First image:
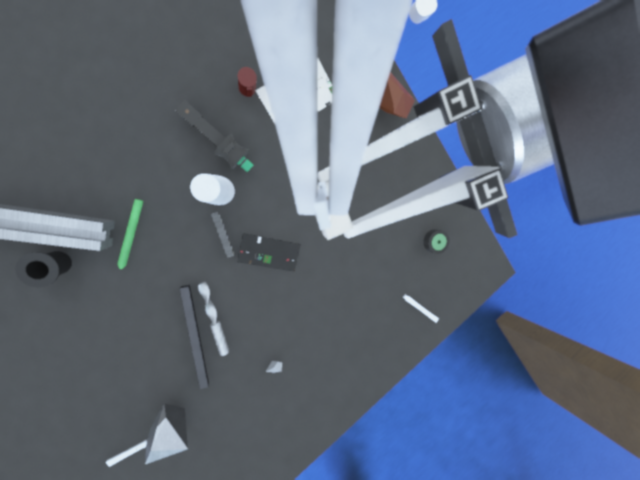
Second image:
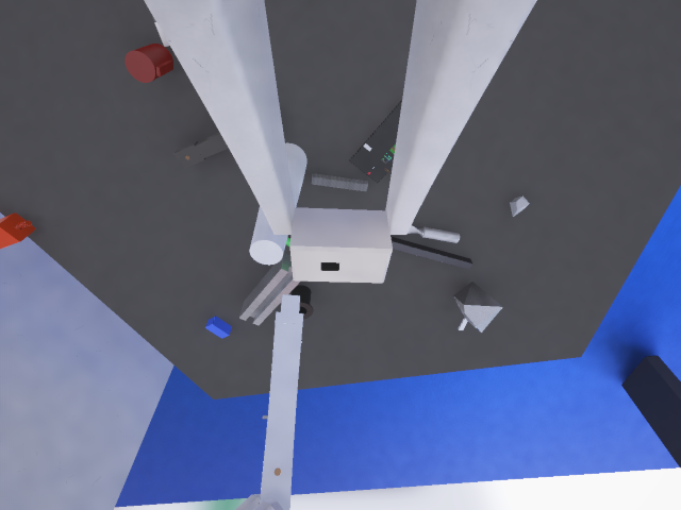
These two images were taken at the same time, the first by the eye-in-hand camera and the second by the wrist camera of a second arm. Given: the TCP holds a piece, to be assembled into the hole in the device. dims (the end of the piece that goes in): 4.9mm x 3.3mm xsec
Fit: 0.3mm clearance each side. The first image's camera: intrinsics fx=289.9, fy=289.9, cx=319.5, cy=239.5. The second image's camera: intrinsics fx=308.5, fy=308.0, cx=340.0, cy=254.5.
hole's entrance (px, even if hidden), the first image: [330, 205]
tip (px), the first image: [323, 188]
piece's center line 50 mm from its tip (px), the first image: [322, 203]
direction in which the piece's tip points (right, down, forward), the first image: [0.01, -0.27, 0.96]
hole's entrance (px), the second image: [330, 266]
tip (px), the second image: [290, 297]
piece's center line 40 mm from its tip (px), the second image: [277, 467]
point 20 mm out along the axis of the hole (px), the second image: [329, 326]
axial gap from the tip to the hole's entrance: 10 mm
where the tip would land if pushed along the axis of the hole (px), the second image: [294, 269]
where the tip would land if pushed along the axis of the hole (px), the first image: [320, 187]

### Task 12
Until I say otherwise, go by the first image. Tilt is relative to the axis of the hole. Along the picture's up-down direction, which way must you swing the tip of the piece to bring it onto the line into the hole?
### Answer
Downward

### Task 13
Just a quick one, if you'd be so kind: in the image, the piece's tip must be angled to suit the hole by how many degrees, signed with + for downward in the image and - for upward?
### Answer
+4.2°

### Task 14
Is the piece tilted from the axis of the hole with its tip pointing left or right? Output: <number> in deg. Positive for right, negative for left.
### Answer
8.6

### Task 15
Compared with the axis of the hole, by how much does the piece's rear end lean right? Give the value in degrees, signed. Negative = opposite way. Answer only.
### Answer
-8.6

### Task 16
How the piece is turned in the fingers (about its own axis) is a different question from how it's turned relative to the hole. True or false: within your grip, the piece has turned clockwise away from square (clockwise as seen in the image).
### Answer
False

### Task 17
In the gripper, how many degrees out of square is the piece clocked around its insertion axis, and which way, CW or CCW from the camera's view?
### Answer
13.6° CCW

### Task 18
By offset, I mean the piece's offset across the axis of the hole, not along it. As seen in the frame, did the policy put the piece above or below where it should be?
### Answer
Above
